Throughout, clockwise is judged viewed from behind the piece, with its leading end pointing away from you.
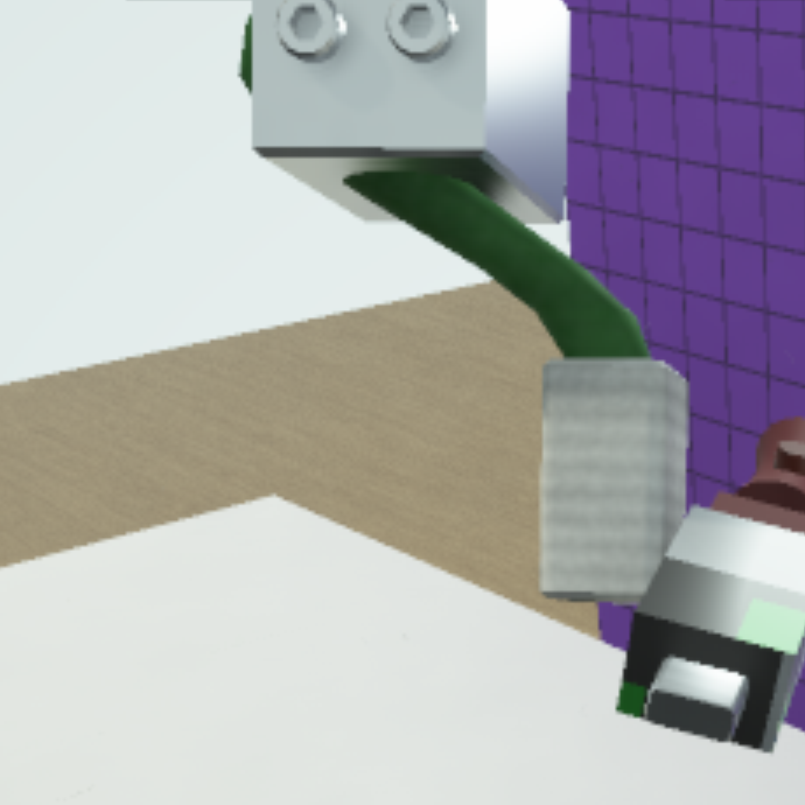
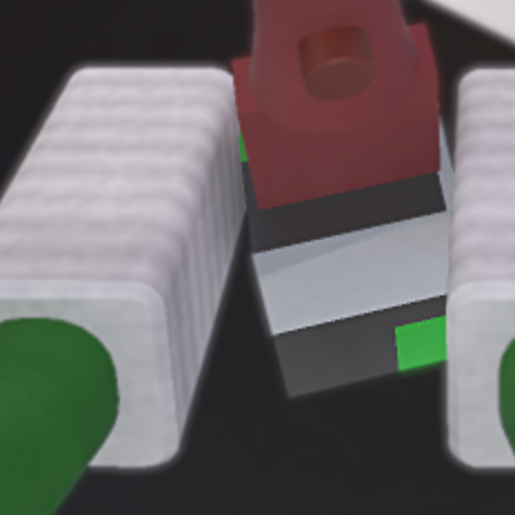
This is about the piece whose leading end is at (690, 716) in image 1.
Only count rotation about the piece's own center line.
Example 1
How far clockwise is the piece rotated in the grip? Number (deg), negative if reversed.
-14
